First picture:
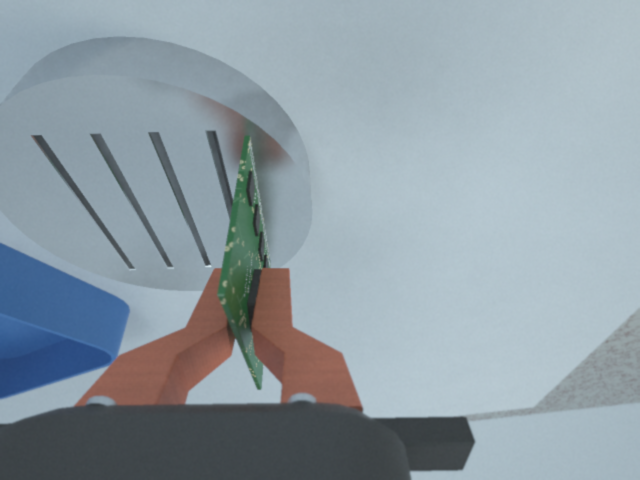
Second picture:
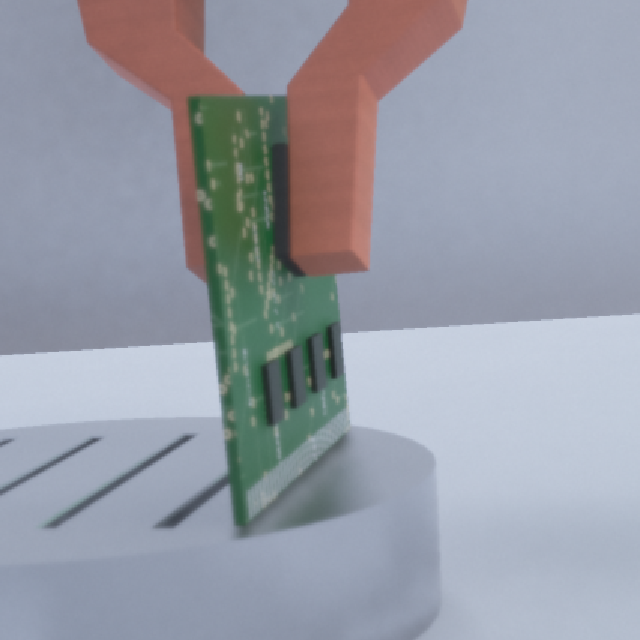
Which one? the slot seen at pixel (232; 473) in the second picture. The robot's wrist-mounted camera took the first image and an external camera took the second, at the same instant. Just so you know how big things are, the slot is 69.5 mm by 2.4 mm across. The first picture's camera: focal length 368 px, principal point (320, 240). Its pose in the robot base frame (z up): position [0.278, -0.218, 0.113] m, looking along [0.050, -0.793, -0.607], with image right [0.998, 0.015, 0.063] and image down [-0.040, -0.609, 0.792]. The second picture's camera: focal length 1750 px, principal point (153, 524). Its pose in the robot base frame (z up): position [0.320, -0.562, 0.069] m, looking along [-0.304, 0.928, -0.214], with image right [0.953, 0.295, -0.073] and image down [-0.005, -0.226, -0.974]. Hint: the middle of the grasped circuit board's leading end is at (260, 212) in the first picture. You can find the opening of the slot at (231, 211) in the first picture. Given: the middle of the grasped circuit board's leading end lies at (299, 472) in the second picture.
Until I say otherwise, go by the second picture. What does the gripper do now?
Tilt the grasped circuit board's tail end 3° right, pivoting on its leading end. Move the grasped circuit board 10 mm left and 3 mm away from the camera. Then guide it straight in.
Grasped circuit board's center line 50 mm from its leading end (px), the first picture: (246, 344)
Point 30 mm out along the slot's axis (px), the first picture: (223, 282)
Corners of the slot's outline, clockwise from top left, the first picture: (207, 133), (215, 133), (248, 263), (242, 264)
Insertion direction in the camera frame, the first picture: [-0.06, -0.79, 0.61]
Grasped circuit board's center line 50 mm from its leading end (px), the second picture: (263, 119)
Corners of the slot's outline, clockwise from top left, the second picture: (155, 526), (277, 432), (291, 432), (173, 526)
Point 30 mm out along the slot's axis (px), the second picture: (218, 267)
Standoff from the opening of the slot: 0 mm
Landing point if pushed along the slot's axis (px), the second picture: (299, 473)
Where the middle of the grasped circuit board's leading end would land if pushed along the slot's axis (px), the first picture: (260, 212)

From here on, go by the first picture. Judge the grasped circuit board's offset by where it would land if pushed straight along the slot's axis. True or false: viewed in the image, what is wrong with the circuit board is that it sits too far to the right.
True
